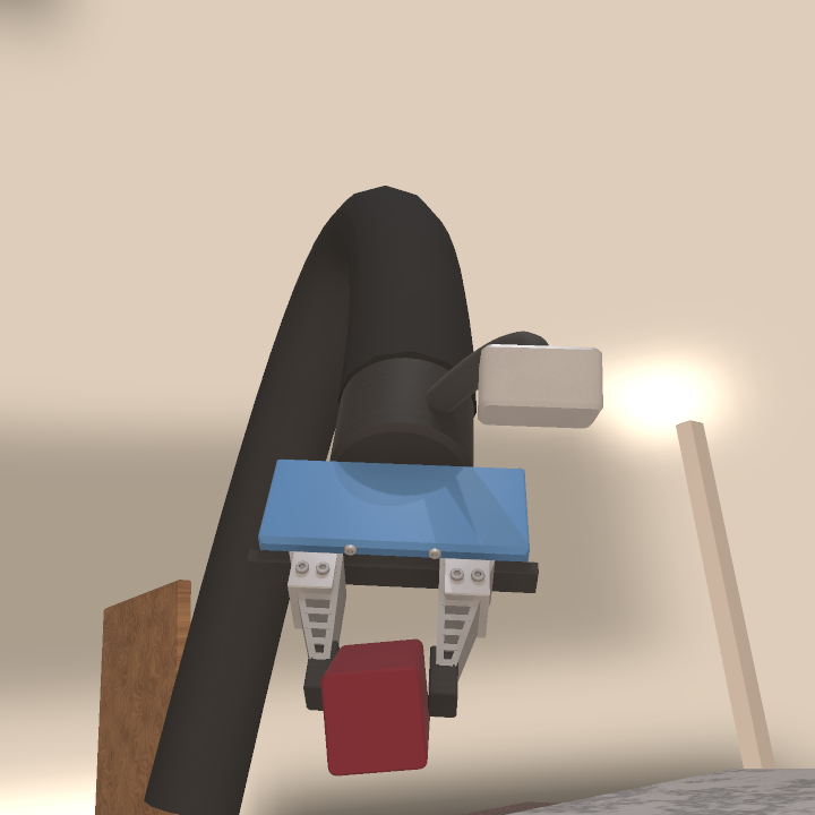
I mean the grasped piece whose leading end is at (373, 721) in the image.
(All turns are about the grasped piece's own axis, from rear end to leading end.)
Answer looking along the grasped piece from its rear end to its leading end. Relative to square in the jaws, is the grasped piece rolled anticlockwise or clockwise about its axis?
clockwise
